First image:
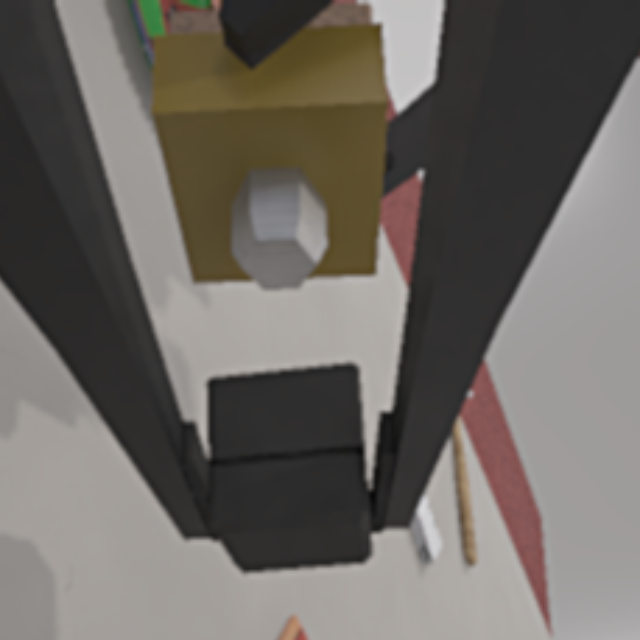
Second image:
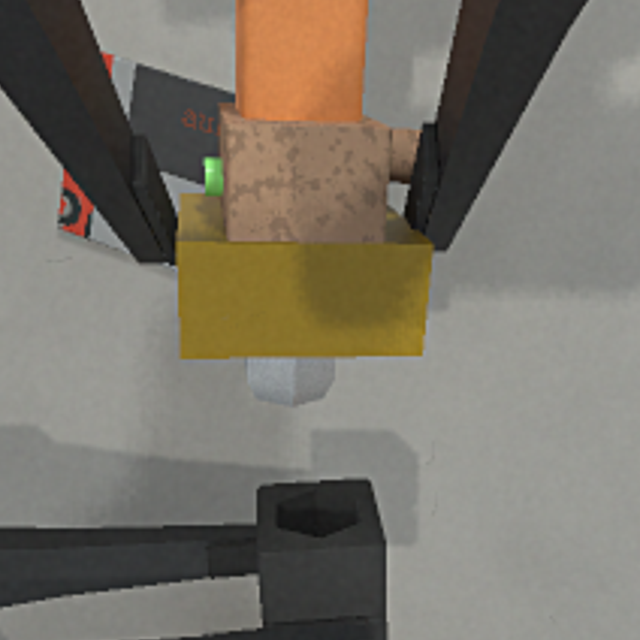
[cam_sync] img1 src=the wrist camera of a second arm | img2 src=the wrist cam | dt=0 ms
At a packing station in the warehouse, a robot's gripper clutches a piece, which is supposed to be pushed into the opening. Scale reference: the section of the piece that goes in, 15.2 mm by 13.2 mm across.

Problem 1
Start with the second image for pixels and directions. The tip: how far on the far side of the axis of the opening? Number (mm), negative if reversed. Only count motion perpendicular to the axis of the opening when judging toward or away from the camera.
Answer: 0.2
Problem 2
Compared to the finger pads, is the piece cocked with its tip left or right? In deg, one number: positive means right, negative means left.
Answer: -5
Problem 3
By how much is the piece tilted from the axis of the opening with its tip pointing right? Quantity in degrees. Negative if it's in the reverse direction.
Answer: -5
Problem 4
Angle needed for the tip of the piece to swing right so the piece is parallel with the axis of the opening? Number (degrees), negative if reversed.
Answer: 5
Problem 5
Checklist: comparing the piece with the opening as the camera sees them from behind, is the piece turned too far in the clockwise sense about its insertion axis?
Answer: No
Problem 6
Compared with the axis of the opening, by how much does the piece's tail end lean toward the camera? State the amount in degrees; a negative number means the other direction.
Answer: 1
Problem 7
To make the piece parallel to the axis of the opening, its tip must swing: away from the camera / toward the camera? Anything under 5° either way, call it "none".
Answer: none
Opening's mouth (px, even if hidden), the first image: (290, 405)
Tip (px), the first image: (279, 265)
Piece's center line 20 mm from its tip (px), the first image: (277, 166)
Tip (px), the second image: (288, 391)
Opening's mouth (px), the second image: (317, 512)
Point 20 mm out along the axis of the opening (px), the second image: (312, 402)
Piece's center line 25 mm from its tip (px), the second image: (292, 231)
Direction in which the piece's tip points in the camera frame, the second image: [-0.04, 0.91, 0.41]
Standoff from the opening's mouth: 22.1 mm
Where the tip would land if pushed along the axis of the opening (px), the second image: (295, 513)
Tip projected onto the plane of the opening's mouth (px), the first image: (285, 392)
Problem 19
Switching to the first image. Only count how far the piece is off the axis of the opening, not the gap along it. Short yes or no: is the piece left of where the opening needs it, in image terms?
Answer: Yes
